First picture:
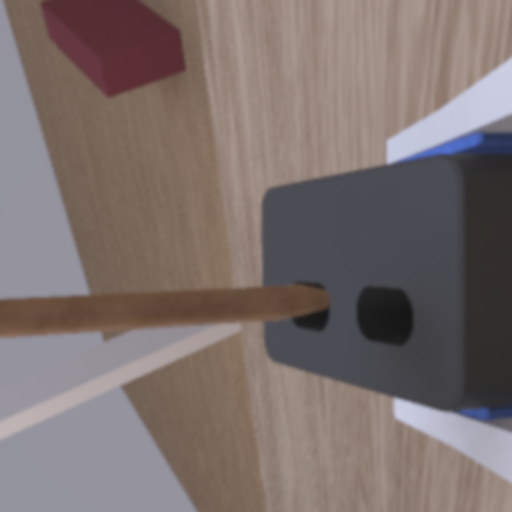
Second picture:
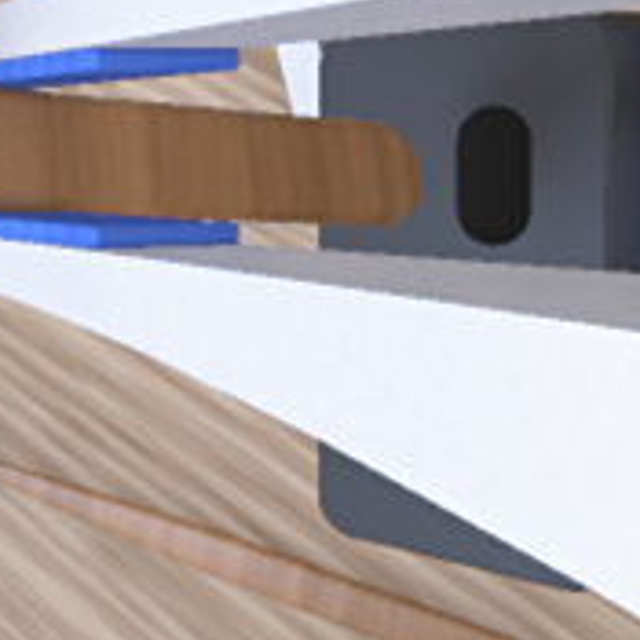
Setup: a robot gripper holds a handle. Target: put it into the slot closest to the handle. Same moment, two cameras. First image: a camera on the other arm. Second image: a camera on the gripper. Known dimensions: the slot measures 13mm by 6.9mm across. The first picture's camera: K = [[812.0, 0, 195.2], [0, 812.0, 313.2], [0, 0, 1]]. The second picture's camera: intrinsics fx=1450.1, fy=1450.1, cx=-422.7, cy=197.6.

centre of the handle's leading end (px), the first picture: (316, 301)
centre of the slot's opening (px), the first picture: (383, 315)
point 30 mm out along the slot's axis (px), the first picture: (143, 329)
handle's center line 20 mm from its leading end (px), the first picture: (155, 310)
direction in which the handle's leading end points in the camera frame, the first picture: [0.92, -0.05, 0.38]
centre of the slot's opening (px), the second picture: (493, 175)
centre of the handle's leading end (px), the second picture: (408, 176)
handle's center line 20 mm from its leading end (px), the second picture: (256, 166)
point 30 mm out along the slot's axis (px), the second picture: (269, 182)
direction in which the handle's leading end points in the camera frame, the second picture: [0.89, 0.04, 0.45]
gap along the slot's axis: 8.9 mm
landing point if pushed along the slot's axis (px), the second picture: (470, 174)
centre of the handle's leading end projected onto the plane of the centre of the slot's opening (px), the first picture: (383, 298)
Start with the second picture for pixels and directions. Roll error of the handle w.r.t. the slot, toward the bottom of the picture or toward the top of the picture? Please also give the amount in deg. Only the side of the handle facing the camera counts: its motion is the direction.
10° up
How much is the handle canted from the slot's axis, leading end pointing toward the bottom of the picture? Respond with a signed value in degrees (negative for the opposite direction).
3
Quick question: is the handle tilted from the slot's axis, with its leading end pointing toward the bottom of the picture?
yes
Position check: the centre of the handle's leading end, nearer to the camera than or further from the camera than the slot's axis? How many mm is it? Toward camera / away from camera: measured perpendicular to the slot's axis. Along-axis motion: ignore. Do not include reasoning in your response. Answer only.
2.1 mm further
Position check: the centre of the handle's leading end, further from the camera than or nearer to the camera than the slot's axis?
further
